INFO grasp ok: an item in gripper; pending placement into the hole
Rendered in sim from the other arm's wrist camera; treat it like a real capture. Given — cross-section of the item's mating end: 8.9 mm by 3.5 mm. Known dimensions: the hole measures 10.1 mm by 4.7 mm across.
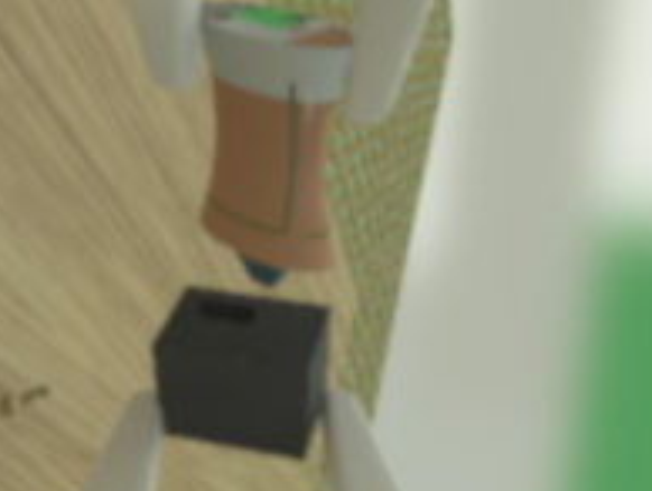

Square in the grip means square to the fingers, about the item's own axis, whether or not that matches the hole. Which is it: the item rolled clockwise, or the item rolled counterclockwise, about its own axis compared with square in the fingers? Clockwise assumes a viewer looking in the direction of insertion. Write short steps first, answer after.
Across its tip, its midline runs from (252, 276) to (274, 286)
Square in the fingers, that would run from (249, 279) to (277, 283)
So it's rolled about 27° clockwise
So: Clockwise

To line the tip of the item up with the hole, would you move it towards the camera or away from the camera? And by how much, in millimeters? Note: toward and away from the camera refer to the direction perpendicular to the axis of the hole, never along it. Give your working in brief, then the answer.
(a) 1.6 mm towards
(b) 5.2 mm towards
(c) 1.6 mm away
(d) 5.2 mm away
Tip at (263, 281), hole at (224, 311)
Gap along the axis ≈ 9.0 mm
Pushed straight in, it lands at (263, 330)
Its miss has a component of 19.3 px towards the camera
Scale that way ≈ 3.73 px/mm
Offset = 19.3 / 3.73 = 5.2 mm
So: d

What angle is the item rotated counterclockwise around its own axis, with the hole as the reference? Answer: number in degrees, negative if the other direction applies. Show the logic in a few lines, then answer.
Across its tip, its midline runs from (252, 276) to (274, 286)
Matched to the hole, that would run from (249, 279) to (277, 283)
So it's rolled about 27° clockwise
So: -27

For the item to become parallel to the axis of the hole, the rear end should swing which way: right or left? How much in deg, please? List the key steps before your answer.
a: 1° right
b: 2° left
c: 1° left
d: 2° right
Tip at (263, 281)
30 mm back along its center line: (271, 76)
If it were straight, that would be at (263, 78)
The difference has a component of 8.0 px right
At about 7.96 px/mm, that's 8.0 / 7.96 = 1.0 mm
Its rear end leans asin(1.0 / 30) = 2° that way, so its tip points left
So: b

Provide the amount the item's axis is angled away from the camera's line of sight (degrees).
58°

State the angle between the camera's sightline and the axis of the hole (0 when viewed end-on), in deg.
55°

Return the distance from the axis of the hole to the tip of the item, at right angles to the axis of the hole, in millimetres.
8.0 mm
